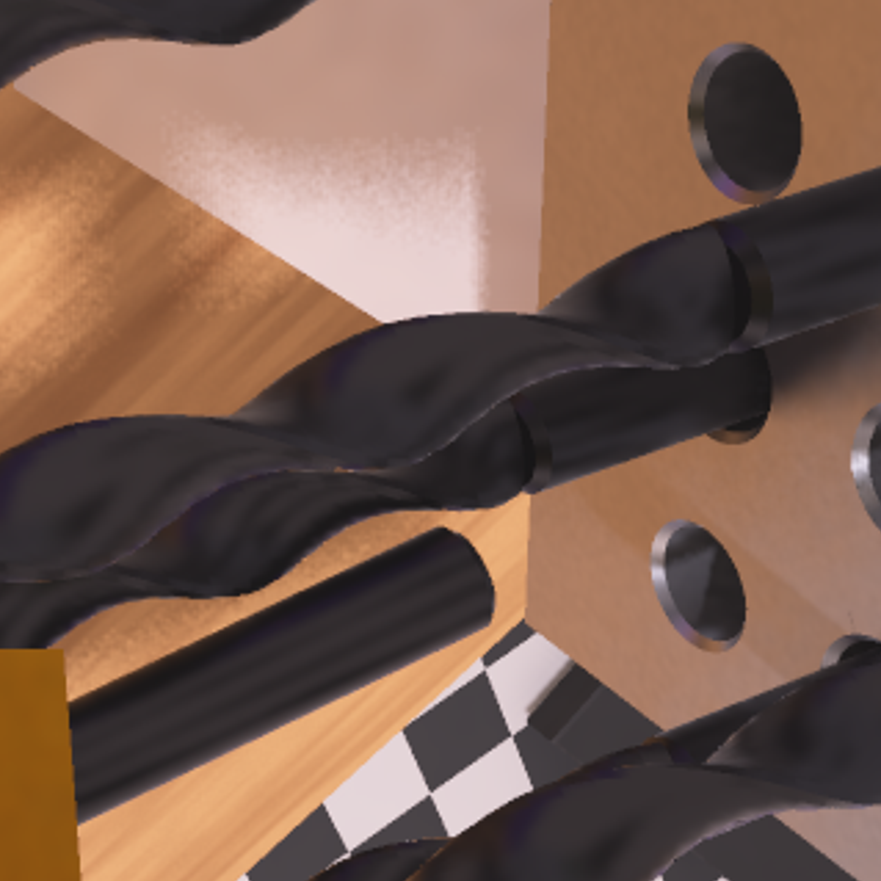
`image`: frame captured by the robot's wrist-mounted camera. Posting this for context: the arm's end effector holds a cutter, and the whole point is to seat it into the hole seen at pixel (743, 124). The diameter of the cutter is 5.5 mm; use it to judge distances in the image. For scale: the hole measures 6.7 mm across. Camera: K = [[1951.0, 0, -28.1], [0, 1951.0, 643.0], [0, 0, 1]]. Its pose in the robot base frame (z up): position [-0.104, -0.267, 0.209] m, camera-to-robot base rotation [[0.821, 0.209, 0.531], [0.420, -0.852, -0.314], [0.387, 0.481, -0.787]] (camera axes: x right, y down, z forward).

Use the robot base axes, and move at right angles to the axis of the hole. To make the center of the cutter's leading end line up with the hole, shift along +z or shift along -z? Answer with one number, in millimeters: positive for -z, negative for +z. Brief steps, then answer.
Move toward the bottom of the picture ≈ -16.2 mm, along [0.48, -0.69, 0.55]
Move to the far side ≈ -6.3 mm, along [0.31, -0.45, -0.84]
z: -16.2 × 0.55 + -6.3 × -0.84 = -3.6 mm
=> 3.6
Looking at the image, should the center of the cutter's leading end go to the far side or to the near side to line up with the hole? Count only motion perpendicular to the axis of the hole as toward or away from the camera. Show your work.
Leading end at (470,572), hole at (743,124)
Gap along the axis ≈ 17.3 mm
Pushed straight in, it lands at (759,468)
Its miss has a component of 87.6 px to the far side
Scale that way ≈ 13.8 px/mm
Offset = 87.6 / 13.8 = 6.3 mm
=> Near side
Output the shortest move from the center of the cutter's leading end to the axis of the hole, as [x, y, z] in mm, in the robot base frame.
[-9.7, 14.0, -3.5]
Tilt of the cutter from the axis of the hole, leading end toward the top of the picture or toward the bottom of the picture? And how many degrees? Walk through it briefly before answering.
Leading end at (470,572)
20 mm back along its center line: (103,749)
If it were straight, that would be at (100,705)
The difference has a component of 47.7 px toward the bottom of the picture
At about 21.42 px/mm, that's 47.7 / 21.42 = 2.2 mm
Its tail end leans asin(2.2 / 20) = 6° that way, so its leading end points toward the top of the picture
=> 6° up
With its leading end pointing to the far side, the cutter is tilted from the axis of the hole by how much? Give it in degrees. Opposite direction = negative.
-8
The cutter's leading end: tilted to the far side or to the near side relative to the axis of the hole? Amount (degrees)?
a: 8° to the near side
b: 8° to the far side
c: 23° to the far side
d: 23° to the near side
a
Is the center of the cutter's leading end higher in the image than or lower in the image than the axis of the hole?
Lower
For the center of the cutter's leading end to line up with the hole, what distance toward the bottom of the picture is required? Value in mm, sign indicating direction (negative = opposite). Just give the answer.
-16.2
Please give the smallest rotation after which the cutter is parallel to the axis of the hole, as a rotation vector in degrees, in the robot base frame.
[-2, 2, -10]
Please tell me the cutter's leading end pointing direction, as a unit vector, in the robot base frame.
[0.71, 0.70, 0.05]
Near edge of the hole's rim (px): (789,102)
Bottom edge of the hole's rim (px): (764,192)
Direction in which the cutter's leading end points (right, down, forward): [0.90, -0.42, 0.12]
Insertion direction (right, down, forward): [0.91, -0.32, 0.26]
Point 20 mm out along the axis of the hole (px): (379,235)
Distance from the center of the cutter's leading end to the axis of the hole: 17.4 mm
